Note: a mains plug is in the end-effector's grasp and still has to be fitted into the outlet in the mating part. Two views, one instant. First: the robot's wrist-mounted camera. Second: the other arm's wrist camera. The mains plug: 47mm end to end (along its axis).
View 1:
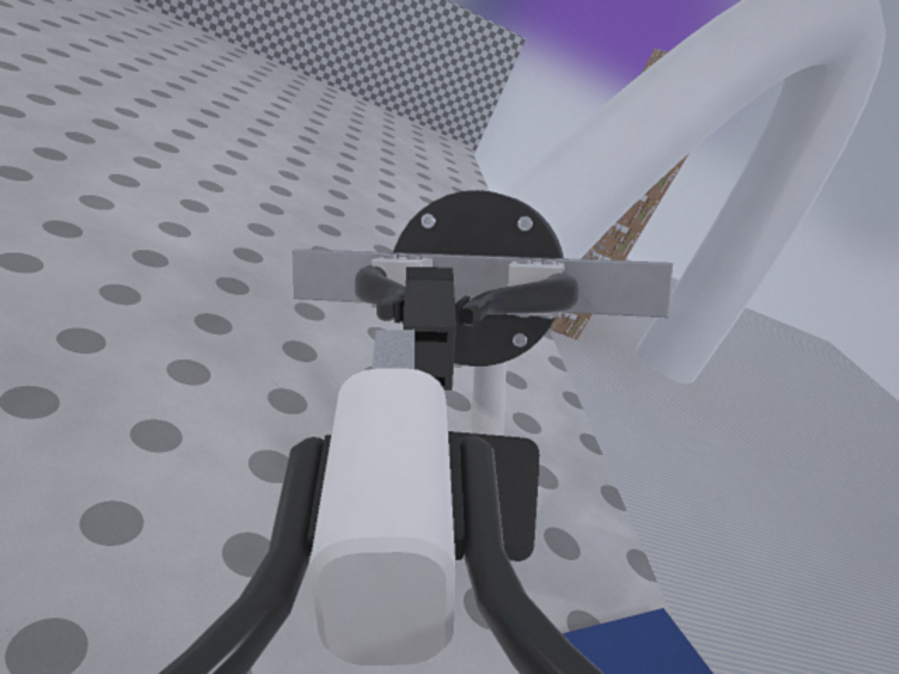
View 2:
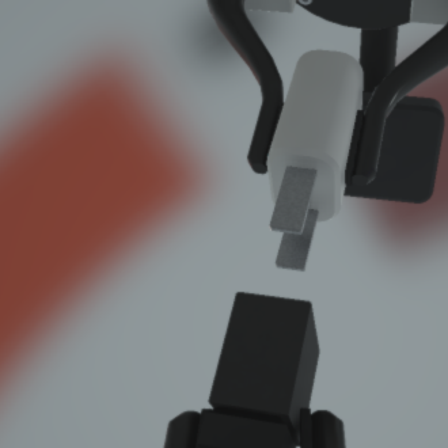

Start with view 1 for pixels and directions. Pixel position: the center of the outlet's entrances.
[428, 359]
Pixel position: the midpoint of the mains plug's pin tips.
[396, 363]
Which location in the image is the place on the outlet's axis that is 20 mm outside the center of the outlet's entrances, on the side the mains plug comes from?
[429, 426]
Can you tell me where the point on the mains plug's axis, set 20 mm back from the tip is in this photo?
[392, 444]
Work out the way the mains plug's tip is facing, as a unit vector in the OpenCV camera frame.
[-0.04, -0.55, 0.84]
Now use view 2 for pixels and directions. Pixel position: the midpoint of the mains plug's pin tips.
[287, 250]
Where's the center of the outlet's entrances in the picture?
[281, 322]
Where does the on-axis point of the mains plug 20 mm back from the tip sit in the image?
[307, 175]
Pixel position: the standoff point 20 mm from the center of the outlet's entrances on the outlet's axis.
[305, 214]
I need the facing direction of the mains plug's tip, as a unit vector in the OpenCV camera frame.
[-0.21, 0.86, -0.46]
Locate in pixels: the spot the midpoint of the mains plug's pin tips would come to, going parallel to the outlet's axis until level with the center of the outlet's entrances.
[262, 359]
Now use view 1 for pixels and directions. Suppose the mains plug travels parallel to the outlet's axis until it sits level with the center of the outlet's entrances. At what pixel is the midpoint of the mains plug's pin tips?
[401, 286]
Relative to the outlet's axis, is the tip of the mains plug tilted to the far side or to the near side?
far side
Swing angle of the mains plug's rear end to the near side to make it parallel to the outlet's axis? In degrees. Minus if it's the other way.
-5
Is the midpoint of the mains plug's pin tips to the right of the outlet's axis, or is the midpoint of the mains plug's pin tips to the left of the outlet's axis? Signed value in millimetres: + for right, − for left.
-6.2
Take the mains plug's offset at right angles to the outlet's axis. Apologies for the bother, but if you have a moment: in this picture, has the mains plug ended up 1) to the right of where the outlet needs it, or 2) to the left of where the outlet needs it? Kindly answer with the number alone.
2
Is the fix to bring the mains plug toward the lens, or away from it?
Away from the lens, 18.9 mm.
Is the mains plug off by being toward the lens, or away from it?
Toward the lens, 18.9 mm.
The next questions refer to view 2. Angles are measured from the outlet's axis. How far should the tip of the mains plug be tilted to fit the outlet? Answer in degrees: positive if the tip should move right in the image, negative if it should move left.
+2°
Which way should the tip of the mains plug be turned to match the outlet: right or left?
Right
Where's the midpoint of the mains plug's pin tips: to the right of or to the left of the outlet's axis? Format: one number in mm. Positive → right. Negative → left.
-1.8
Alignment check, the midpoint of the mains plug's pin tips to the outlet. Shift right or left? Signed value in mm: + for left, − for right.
-1.8
